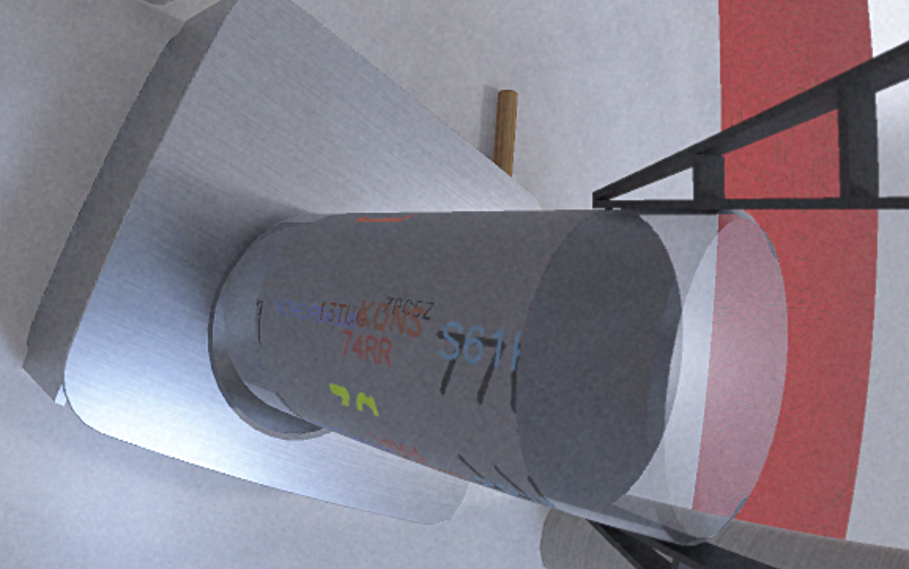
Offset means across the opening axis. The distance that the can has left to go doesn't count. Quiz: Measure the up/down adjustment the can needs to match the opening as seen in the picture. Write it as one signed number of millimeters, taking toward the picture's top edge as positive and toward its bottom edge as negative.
-5.4 mm

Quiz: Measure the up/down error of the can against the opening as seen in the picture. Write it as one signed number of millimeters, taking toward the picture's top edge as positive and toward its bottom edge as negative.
+5.4 mm
